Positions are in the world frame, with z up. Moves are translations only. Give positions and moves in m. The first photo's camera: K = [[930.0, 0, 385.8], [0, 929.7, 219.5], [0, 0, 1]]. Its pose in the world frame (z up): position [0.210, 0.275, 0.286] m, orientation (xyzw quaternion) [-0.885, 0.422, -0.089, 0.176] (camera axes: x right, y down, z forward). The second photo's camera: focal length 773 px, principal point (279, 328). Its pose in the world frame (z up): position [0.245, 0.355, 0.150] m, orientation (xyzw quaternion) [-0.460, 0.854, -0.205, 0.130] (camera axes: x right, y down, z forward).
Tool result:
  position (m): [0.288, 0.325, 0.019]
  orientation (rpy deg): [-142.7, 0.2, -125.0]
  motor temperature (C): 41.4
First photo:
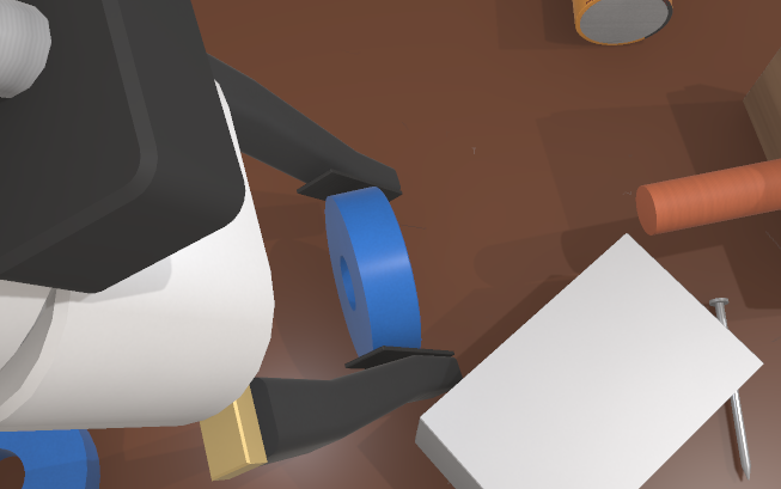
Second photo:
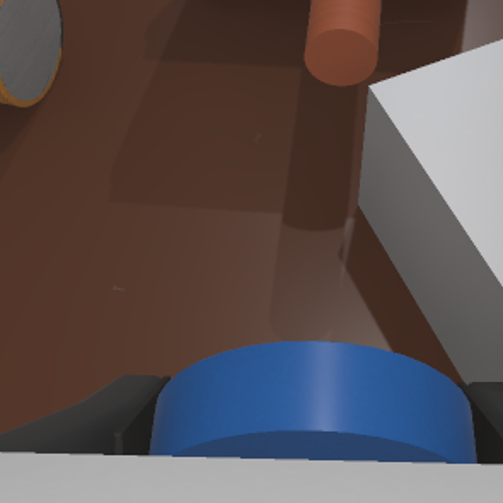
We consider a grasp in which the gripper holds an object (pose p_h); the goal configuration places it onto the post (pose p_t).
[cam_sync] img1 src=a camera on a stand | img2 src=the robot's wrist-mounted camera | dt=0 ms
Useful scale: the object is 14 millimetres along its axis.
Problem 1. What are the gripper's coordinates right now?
[0.288, 0.325, 0.019]
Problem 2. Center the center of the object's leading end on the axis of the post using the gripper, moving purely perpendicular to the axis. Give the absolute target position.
[0.289, 0.326, 0.027]
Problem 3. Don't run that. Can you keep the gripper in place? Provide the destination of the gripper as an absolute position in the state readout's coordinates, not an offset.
[0.288, 0.325, 0.019]
